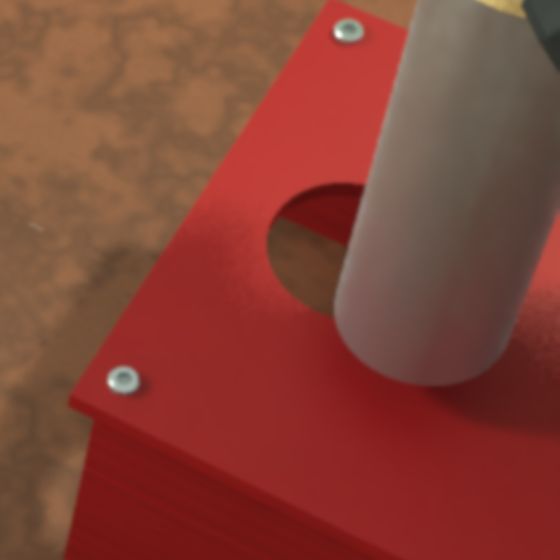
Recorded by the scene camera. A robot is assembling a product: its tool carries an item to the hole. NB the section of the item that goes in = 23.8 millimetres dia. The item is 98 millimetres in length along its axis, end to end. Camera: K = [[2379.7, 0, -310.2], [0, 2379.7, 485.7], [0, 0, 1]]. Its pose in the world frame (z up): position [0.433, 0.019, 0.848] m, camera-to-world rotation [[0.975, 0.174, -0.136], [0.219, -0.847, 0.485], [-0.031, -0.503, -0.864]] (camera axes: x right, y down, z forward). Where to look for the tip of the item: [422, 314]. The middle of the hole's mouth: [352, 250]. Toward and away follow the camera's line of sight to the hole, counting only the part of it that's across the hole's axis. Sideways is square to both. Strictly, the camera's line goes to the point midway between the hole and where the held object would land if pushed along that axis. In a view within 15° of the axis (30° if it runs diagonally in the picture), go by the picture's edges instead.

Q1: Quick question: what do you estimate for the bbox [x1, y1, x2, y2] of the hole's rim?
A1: [266, 182, 439, 321]
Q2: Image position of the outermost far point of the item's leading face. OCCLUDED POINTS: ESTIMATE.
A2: [445, 251]
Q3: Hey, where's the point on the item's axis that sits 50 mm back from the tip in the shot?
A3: [504, 67]
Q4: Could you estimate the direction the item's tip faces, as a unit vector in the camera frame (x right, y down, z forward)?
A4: [0.06, 0.53, 0.84]
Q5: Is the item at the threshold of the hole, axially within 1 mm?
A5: no
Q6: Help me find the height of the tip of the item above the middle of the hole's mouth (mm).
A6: 7.3 mm
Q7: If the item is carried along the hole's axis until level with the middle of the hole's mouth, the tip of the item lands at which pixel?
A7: [410, 344]
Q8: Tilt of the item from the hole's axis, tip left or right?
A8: right
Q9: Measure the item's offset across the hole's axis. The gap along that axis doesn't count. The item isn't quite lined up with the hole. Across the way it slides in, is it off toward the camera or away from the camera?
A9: toward
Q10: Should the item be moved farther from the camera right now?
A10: Yes
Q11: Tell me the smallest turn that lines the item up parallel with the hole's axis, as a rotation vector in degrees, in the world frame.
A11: [2, 2, 0]
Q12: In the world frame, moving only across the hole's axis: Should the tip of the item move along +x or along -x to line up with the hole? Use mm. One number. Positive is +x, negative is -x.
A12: -9.1
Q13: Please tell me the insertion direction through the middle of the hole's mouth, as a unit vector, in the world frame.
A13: [0.00, 0.00, -1.00]
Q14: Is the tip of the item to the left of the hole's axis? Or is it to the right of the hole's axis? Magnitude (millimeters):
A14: right, 12.0 mm
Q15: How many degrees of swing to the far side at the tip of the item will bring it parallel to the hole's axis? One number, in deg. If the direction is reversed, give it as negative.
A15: 1
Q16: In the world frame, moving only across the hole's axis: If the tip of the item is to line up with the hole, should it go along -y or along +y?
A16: +y
